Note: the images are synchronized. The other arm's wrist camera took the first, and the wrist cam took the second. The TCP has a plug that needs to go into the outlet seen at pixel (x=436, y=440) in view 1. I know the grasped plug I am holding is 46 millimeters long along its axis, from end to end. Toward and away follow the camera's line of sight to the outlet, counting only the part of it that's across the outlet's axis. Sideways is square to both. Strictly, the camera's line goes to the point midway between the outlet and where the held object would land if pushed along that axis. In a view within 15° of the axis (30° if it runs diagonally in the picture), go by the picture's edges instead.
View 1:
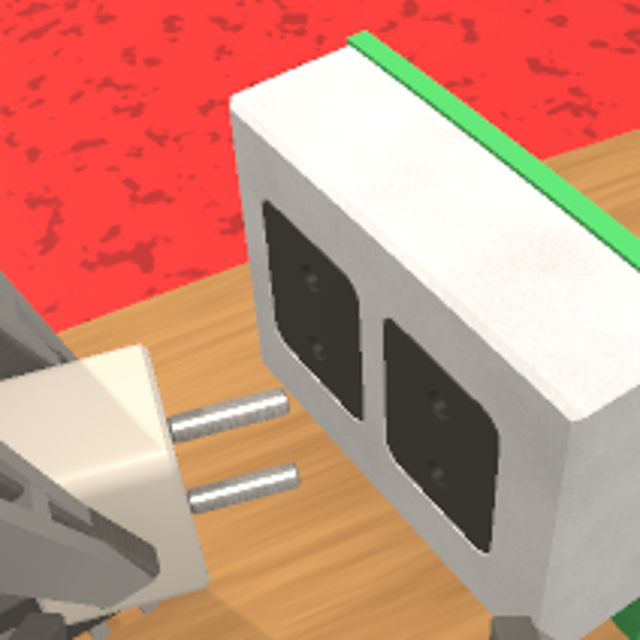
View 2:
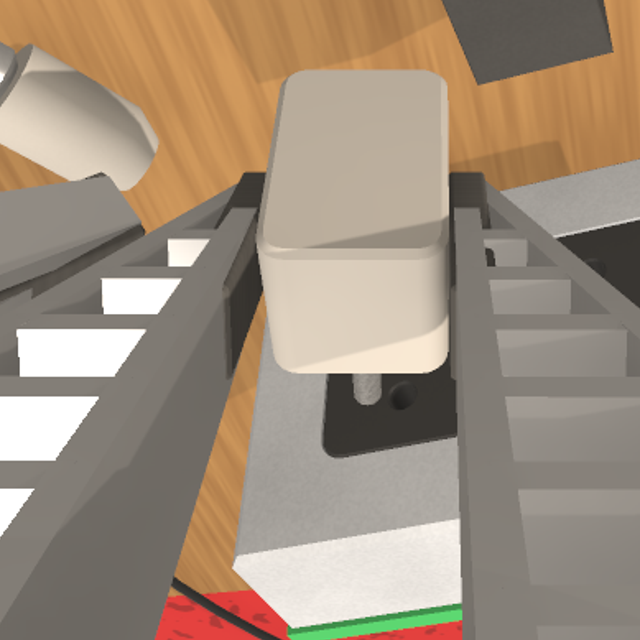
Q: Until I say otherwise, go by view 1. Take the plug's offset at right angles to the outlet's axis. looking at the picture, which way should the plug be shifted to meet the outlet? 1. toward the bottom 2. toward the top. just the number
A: 1

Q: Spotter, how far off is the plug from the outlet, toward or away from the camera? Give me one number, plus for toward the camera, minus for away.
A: +11 mm

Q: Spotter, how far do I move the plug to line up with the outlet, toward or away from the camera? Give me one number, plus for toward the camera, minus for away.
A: -11 mm

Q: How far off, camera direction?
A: 11 mm too close to the camera.

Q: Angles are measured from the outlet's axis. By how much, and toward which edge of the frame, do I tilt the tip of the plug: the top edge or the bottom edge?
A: 15° toward the top edge

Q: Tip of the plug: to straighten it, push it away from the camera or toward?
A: Away

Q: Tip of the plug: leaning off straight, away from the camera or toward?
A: Toward
